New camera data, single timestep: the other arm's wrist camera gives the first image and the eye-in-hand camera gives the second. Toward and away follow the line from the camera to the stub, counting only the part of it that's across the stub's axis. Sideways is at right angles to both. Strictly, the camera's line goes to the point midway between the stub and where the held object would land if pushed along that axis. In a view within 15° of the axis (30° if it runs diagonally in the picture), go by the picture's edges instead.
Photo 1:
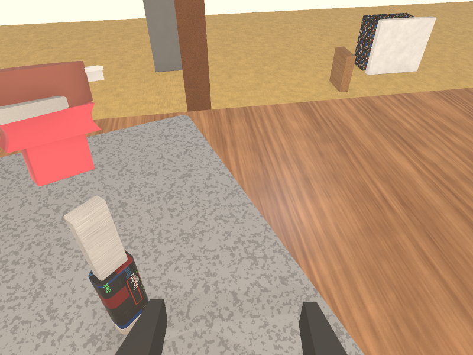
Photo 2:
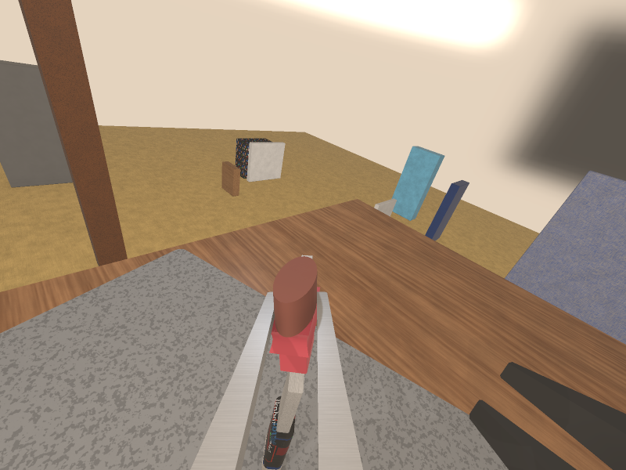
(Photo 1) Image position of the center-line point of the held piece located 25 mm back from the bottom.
(48, 125)
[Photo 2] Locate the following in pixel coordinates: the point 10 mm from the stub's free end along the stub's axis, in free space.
(299, 366)
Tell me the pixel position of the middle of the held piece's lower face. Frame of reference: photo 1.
(63, 173)
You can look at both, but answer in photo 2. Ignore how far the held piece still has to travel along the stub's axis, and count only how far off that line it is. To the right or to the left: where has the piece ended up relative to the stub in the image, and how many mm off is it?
To the left, 2.9 mm
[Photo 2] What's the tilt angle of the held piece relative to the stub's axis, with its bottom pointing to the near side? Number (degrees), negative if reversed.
8
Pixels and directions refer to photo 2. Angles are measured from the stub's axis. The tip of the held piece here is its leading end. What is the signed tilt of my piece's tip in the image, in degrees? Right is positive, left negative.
13°
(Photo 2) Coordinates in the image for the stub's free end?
(296, 375)
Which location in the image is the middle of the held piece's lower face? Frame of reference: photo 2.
(298, 353)
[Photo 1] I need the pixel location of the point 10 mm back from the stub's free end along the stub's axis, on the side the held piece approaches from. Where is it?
(79, 195)
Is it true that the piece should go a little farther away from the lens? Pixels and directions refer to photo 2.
Yes
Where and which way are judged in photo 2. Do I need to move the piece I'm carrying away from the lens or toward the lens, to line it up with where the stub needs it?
I need to move it away from the lens.
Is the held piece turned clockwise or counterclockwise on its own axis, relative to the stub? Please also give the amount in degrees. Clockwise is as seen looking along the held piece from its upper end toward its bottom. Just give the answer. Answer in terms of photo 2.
9° clockwise
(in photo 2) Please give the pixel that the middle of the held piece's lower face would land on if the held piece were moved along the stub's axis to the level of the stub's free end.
(291, 376)
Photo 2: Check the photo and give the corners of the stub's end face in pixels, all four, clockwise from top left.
(291, 358), (305, 360), (303, 393), (287, 391)
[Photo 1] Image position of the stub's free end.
(85, 208)
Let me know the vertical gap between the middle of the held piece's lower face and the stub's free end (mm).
24.8
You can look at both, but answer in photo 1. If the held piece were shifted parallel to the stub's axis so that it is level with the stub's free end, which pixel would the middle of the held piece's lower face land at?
(79, 207)
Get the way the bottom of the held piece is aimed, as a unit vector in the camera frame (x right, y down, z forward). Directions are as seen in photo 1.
[0.06, 0.90, 0.43]
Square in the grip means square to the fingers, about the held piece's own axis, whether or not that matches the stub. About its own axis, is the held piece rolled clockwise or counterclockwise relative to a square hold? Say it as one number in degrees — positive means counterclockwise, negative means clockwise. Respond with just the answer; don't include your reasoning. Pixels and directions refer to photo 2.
-9
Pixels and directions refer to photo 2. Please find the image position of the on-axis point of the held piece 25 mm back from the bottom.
(297, 318)
